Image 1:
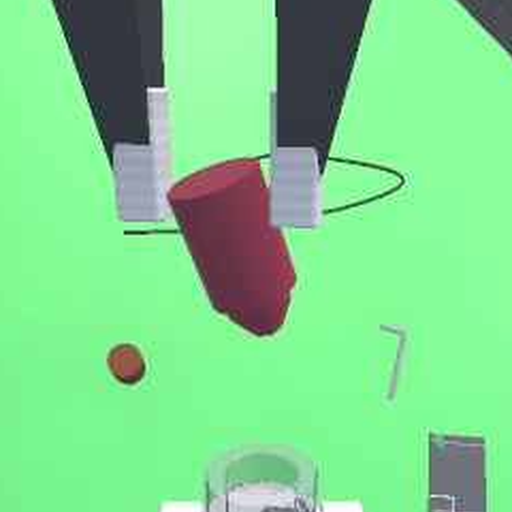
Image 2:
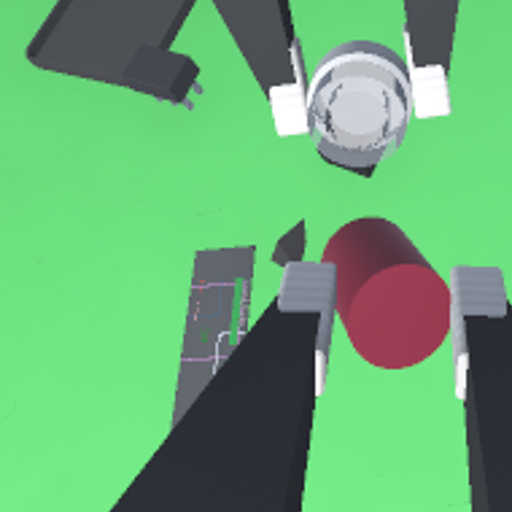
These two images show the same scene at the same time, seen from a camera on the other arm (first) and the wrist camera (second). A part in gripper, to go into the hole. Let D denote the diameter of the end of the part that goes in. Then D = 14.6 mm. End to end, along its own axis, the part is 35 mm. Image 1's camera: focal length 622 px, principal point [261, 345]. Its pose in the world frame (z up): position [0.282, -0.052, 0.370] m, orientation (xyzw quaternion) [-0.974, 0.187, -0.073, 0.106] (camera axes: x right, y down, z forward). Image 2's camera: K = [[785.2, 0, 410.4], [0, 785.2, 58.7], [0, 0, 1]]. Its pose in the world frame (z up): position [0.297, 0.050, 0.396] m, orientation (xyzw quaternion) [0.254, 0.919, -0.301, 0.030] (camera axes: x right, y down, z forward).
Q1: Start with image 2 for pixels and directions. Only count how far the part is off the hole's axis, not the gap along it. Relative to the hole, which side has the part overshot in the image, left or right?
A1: Right

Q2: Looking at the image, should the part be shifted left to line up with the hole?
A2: Yes
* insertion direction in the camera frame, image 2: [0.00, -0.34, 0.94]
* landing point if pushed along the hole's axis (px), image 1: [266, 430]
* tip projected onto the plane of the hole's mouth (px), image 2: [362, 185]
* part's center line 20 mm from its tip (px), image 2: [379, 282]
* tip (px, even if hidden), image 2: [356, 245]

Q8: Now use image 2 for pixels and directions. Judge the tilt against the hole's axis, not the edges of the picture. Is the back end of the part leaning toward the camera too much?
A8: Yes

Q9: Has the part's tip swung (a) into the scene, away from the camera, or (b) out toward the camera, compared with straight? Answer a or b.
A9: a
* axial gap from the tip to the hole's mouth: 26.6 mm
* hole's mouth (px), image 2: [357, 122]
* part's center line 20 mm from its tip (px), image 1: [237, 247]
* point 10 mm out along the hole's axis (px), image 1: [261, 431]

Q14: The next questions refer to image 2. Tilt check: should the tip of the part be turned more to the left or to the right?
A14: right

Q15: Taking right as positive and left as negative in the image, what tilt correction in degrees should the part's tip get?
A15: 15.0°
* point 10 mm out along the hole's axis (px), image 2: [354, 140]
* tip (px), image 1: [267, 326]

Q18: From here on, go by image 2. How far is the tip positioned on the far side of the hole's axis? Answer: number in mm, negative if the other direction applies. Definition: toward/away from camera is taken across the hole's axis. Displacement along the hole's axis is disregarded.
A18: 16.9

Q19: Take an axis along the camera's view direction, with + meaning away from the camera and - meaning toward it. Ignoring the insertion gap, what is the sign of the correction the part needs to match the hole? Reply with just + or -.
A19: -
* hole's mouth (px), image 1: [261, 471]
